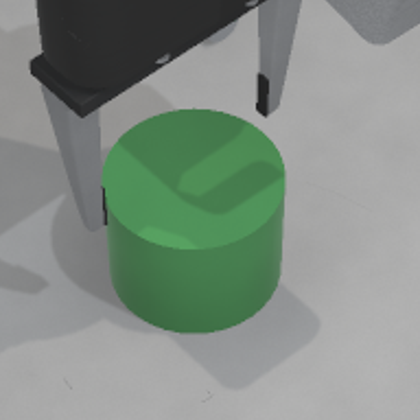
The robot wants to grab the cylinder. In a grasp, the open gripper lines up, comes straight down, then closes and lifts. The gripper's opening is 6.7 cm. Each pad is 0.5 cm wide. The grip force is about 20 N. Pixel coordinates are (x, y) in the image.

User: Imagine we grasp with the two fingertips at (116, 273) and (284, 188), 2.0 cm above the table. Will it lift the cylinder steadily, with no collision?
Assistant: Yes.
